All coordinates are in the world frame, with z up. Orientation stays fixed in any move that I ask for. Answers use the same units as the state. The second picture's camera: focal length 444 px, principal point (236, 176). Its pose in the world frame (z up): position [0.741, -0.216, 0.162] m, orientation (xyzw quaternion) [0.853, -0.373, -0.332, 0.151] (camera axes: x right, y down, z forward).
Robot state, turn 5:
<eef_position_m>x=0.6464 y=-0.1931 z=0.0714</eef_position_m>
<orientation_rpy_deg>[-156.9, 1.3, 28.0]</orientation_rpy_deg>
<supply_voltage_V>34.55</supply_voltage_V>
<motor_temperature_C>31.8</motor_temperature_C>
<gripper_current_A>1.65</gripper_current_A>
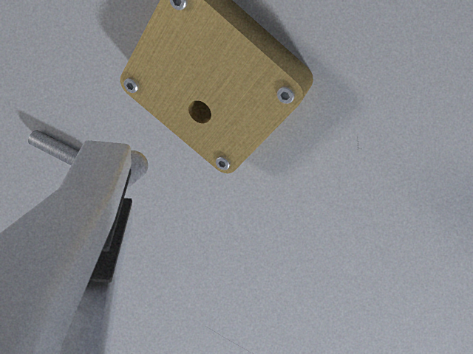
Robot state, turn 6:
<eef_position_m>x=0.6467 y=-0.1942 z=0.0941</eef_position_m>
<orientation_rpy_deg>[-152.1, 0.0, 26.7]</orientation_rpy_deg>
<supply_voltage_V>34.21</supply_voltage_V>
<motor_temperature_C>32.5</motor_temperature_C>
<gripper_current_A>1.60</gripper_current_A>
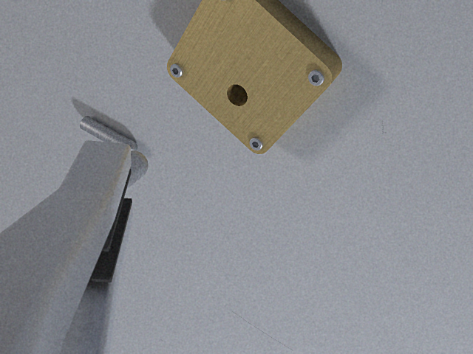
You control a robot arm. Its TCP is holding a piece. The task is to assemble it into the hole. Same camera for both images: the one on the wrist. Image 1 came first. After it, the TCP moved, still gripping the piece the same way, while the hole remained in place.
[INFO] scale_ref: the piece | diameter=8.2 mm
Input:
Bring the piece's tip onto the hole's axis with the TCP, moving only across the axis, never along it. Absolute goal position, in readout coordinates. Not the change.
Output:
x=0.6370 y=-0.1953 z=0.0941
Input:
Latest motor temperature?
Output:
32.5 C
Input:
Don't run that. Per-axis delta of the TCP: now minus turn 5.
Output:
x=0.0003 y=-0.0011 z=0.0227
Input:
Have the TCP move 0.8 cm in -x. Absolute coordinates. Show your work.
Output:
Now at x=0.6467 y=-0.1942 z=0.0941
Move by x=-0.0080 y=0.0000 z=0.0000
x: 0.6467 - 0.0080 = 0.6387
y: -0.1942 + 0.0000 = -0.1942
z: 0.0941 + 0.0000 = 0.0941
=> x=0.6387 y=-0.1942 z=0.0941
